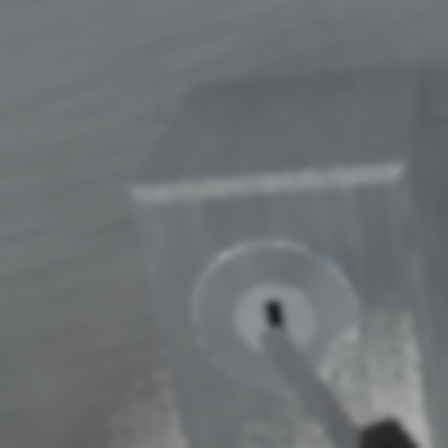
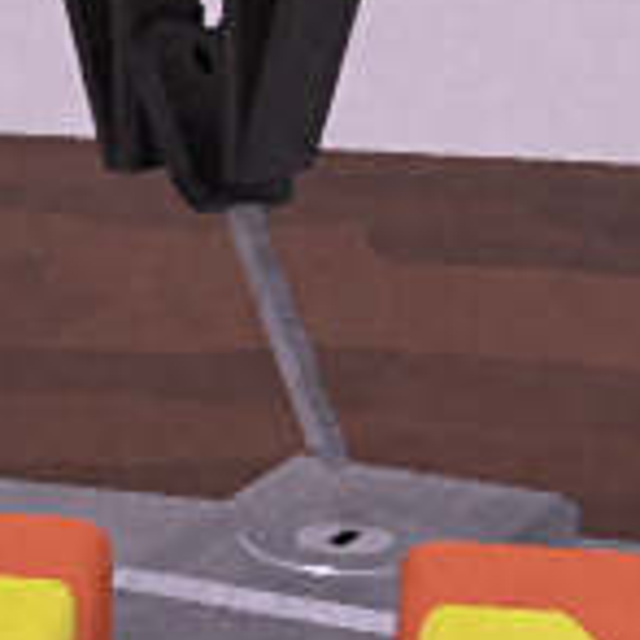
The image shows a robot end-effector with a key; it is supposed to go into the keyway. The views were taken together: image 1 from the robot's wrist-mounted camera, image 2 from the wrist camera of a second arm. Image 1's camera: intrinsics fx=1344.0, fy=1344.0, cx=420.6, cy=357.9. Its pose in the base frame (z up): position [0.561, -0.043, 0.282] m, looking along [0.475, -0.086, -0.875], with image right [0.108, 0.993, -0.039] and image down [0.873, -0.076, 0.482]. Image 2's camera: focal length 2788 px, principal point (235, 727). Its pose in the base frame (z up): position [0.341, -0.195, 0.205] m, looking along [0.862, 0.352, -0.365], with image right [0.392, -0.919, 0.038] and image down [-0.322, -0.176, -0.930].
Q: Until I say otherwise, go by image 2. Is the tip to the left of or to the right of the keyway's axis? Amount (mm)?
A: Left, 1.3 mm
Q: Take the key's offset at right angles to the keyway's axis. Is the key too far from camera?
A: No
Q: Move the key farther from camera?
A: Yes
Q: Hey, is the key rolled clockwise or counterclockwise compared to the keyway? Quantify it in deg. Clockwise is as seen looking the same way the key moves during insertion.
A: Can't tell exactly from this view: probably between 20 degrees clockwise and 8 degrees counterclockwise. A closer look or another angle would help.
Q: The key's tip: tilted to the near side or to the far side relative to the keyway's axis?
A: Near side
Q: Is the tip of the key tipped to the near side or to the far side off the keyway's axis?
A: Near side
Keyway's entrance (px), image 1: (275, 319)
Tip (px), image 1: (266, 335)
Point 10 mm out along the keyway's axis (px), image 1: (266, 351)
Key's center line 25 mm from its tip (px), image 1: (342, 437)
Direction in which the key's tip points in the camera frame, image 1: [-0.47, -0.55, 0.69]
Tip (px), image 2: (337, 465)
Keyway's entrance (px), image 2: (344, 538)
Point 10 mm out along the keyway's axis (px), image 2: (348, 460)
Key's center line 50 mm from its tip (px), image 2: (198, 81)
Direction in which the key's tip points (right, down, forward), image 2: [0.34, 0.94, -0.04]
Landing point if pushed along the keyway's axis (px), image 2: (333, 543)
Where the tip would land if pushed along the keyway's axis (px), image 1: (276, 304)
